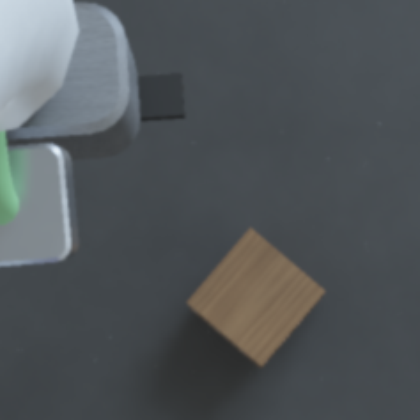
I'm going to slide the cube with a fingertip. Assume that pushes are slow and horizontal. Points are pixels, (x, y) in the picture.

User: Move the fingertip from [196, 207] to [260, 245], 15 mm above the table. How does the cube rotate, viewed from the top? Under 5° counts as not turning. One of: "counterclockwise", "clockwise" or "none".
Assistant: clockwise
